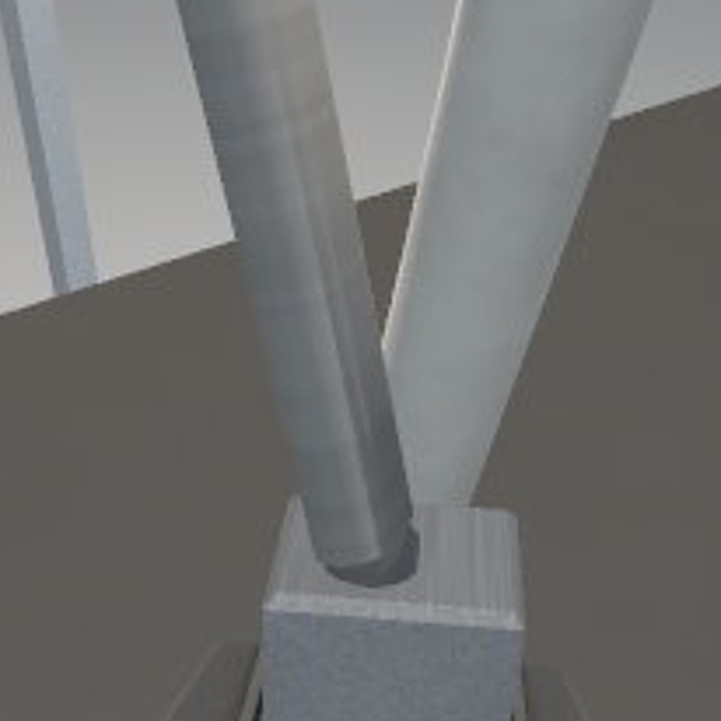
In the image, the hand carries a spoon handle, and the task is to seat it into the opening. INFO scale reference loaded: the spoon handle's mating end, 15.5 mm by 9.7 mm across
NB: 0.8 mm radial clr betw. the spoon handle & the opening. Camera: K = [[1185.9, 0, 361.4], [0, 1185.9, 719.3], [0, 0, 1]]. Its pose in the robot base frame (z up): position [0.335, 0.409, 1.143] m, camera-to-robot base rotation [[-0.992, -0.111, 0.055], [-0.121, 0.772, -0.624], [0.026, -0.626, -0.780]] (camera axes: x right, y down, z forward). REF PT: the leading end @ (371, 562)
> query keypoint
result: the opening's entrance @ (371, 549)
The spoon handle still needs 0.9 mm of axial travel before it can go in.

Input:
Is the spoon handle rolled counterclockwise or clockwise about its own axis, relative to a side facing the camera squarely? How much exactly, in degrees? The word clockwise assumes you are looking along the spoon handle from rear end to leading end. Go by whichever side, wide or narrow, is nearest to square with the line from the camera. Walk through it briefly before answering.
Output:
Across its leading end, its midline runs from (347, 563) to (394, 562)
Square to the camera, that would run from (346, 568) to (395, 557)
So it's rolled about 24° clockwise
=> Clockwise, 24°

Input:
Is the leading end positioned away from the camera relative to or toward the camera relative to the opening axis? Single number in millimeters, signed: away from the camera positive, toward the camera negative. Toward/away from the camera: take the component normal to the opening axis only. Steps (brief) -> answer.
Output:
Leading end at (371, 562), opening at (371, 549)
Gap along the axis ≈ 0.9 mm
Pushed straight in, it lands at (370, 569)
Its miss has a component of 20.5 px toward the camera
Scale that way ≈ 4.34 px/mm
Offset = 20.5 / 4.34 = 4.7 mm
=> -4.7

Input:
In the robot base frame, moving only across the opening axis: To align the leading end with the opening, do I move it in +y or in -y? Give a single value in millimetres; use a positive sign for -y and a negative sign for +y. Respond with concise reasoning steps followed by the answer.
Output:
Move right ≈ 0.0 mm, along [-1.00, -0.07, -0.02]
Move away from the camera ≈ 4.7 mm, along [0.07, -0.97, -0.23]
y: 0.0 × -0.07 + 4.7 × -0.97 = -4.6 mm
=> 4.6

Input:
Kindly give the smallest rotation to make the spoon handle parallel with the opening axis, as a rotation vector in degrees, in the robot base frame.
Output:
[-1, -14, -3]

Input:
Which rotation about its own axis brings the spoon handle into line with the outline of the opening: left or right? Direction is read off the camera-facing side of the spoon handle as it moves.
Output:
Right

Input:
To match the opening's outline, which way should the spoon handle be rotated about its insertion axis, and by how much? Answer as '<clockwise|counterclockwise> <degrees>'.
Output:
counterclockwise 15

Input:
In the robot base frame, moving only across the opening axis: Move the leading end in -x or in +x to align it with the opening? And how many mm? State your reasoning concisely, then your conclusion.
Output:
Move right ≈ 0.0 mm, along [-1.00, -0.07, -0.02]
Move away from the camera ≈ 4.7 mm, along [0.07, -0.97, -0.23]
x: 0.0 × -1.0 + 4.7 × 0.07 = 0.3 mm
=> +x, 0.3 mm

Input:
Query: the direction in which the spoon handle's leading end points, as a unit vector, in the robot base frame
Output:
[-0.25, 0.24, -0.94]

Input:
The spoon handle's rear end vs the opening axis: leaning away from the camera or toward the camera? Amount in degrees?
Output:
Away, 2°

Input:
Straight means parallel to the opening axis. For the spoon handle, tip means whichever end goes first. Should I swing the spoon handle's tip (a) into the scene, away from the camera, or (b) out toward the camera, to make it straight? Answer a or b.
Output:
a

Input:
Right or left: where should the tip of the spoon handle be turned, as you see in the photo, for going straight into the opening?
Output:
left

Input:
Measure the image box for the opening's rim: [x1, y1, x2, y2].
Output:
[322, 514, 419, 587]

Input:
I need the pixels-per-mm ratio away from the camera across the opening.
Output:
4.2

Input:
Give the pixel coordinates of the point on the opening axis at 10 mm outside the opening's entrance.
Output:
(377, 472)

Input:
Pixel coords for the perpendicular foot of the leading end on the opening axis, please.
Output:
(372, 542)
